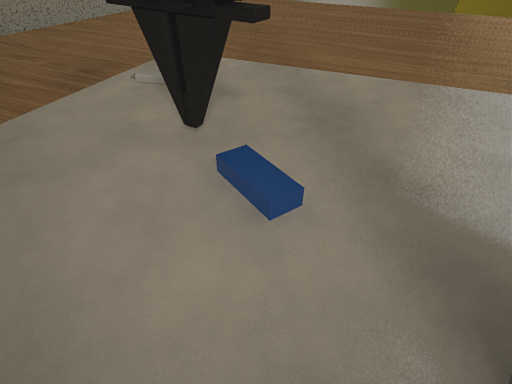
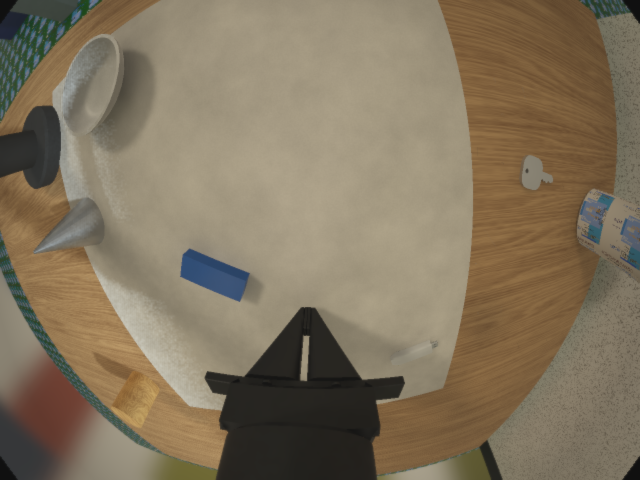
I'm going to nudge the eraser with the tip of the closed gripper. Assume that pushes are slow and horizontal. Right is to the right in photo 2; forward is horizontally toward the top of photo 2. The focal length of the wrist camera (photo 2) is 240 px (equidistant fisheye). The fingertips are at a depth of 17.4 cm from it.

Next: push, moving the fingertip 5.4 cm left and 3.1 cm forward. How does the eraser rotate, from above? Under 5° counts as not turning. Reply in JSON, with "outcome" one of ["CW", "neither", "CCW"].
{"outcome": "CCW"}

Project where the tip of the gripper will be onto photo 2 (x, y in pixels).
(231, 273)
